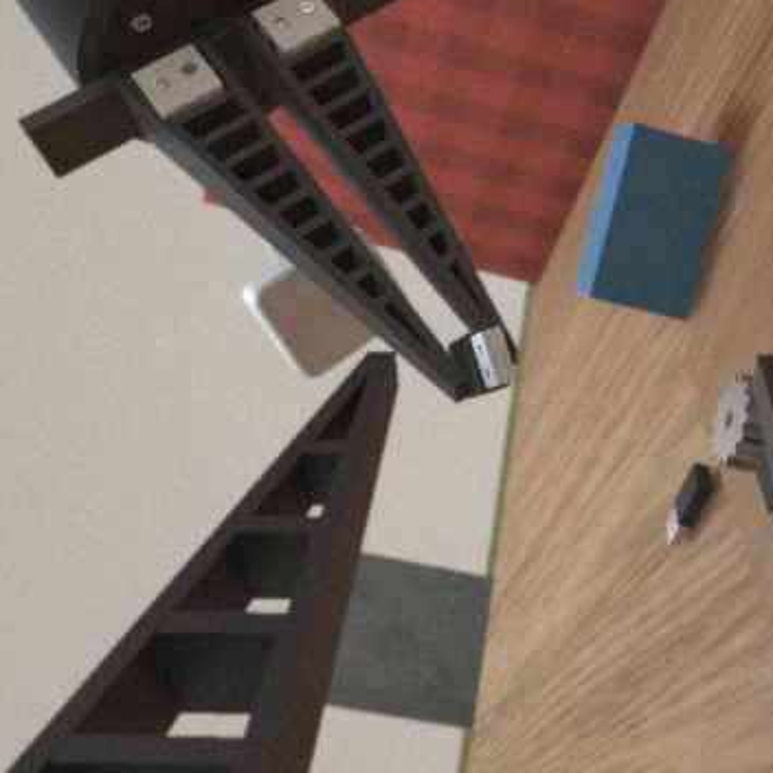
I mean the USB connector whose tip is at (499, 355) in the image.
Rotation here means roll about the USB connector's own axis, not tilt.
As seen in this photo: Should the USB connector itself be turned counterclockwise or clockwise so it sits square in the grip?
counterclockwise
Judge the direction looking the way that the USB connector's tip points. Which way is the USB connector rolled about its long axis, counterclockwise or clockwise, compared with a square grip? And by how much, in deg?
counterclockwise, 15.8°
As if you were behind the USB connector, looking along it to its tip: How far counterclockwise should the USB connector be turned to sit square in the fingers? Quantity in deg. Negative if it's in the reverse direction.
-15.8
